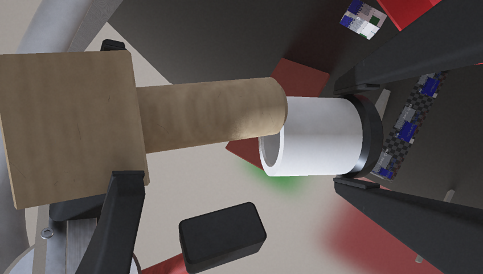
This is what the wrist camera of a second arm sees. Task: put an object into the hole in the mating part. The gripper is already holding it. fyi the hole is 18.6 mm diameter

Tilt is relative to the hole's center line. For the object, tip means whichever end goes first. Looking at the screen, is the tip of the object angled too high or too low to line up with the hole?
Too high
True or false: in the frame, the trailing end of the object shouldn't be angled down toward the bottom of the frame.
True
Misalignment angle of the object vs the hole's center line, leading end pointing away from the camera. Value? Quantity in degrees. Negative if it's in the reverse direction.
7
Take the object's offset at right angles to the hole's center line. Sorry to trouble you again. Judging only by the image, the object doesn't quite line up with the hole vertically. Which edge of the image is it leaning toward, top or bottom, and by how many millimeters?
Top, 9.4 mm
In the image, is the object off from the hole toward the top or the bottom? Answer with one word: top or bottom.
top
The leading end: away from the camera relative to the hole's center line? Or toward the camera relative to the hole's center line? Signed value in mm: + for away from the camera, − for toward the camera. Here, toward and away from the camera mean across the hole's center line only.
-10.3
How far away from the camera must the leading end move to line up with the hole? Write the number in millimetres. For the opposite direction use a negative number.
10.3
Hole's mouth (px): (269, 136)
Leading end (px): (277, 105)
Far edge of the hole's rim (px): (261, 134)
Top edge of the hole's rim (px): (270, 107)
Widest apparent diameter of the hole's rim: 57 px
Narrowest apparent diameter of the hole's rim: 18 px
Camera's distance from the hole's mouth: 9.3 cm
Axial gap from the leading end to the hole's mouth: 1.3 mm
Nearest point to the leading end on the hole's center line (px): (265, 136)
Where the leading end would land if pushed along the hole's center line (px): (281, 105)
